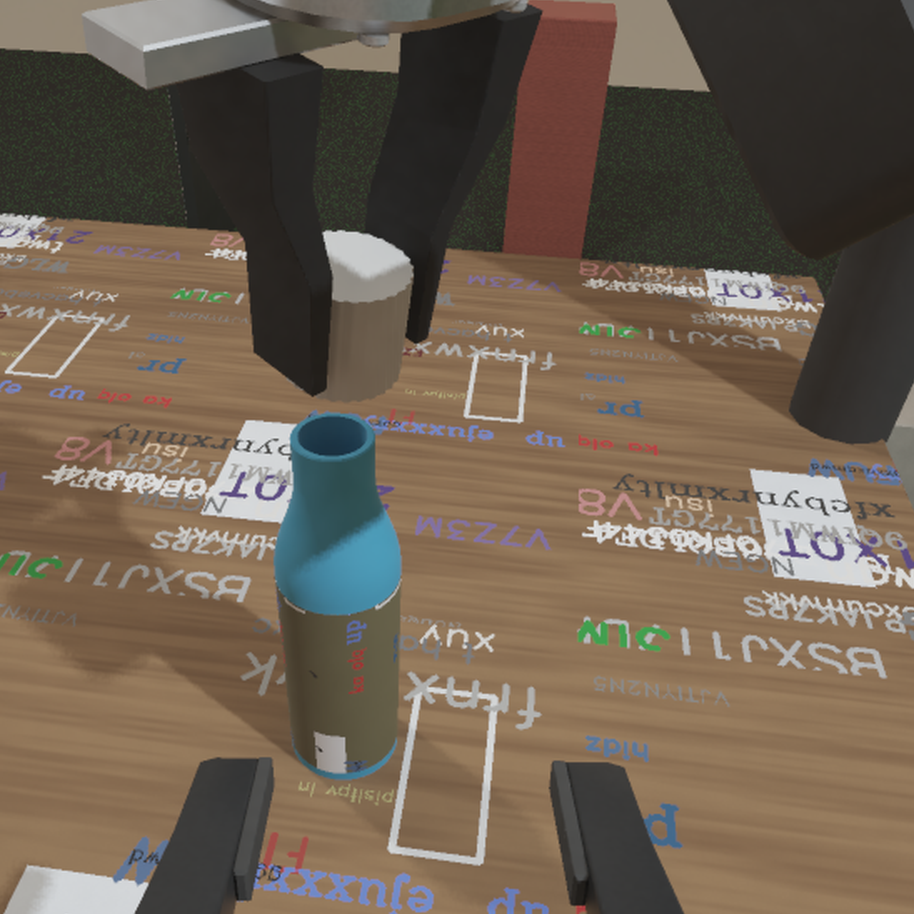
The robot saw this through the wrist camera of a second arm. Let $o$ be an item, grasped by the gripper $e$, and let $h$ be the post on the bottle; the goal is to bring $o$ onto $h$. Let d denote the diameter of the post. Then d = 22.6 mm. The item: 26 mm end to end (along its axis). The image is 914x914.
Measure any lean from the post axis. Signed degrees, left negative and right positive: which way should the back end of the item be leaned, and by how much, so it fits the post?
-5.0°
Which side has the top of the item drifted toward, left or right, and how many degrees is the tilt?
Right, 5.0°
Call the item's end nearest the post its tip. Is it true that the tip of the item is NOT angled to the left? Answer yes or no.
no
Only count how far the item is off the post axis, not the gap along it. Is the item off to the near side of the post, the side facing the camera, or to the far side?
near
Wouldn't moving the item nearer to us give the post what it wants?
No
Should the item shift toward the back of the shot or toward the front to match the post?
Toward the back
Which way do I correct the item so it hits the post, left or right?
left
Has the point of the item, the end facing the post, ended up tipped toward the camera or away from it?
Away from it
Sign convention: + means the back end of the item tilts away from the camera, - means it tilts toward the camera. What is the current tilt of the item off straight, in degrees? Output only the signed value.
-6.6
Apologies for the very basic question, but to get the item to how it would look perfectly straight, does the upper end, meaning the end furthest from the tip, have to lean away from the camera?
Yes
